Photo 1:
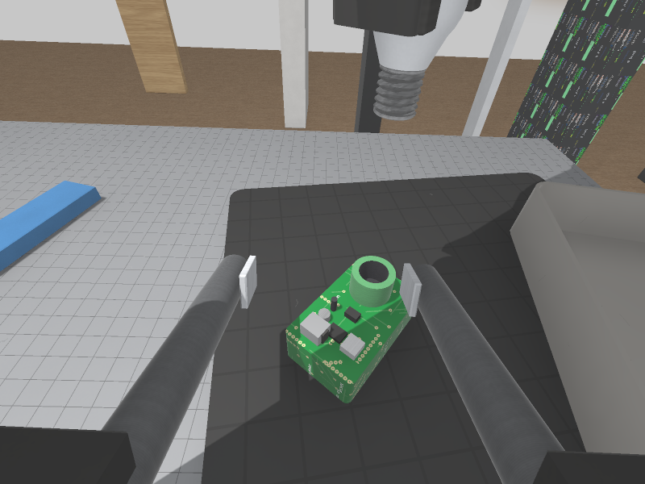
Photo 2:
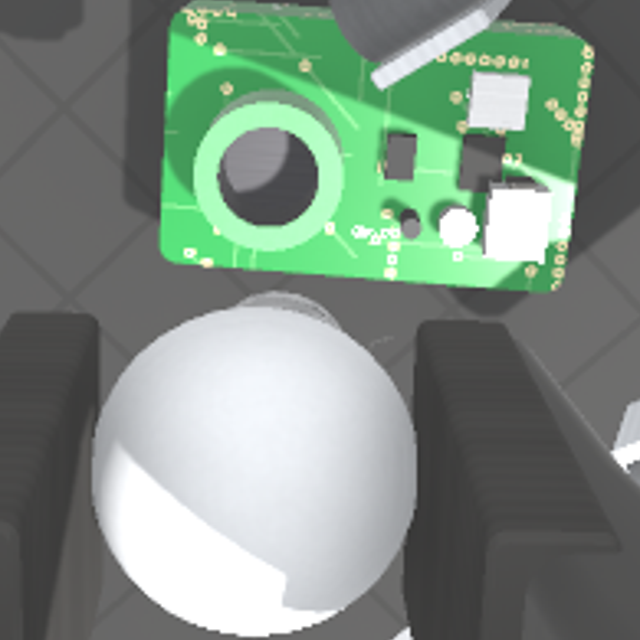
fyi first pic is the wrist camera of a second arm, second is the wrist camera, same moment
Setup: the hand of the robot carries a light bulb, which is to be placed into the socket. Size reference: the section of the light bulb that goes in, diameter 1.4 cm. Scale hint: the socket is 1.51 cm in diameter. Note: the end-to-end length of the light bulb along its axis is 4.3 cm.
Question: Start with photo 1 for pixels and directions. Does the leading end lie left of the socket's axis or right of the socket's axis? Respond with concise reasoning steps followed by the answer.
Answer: Leading end at (393,113), socket at (373,271)
Gap along the axis ≈ 79.9 mm
Pushed straight in, it lands at (364,275)
Its miss has a component of 8.8 px left
Scale that way ≈ 2.03 px/mm
Offset = 8.8 / 2.03 = 4.3 mm
So: Left

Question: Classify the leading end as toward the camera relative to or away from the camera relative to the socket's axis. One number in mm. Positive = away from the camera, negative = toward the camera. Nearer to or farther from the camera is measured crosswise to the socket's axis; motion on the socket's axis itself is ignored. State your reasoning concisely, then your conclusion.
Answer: Leading end at (393,113), socket at (373,271)
Gap along the axis ≈ 79.9 mm
Pushed straight in, it lands at (364,275)
Its miss has a component of 5.6 px toward the camera
Scale that way ≈ 1.49 px/mm
Offset = 5.6 / 1.49 = 3.8 mm
So: -3.8
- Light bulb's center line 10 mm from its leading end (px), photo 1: (400,79)
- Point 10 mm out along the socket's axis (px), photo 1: (376,257)
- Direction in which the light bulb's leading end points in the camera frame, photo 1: [-0.04, 0.74, 0.67]
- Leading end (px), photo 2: (279,357)
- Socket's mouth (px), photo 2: (268,177)
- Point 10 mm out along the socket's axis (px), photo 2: (264,191)
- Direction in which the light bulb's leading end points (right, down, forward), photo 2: [0.07, -0.31, 0.95]
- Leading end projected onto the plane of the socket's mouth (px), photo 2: (302,196)

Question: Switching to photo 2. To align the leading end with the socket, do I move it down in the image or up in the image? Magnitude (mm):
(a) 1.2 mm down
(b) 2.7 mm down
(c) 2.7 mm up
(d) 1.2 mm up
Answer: c

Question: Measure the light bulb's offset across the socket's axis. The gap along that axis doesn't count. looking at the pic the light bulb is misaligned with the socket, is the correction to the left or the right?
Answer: to the left
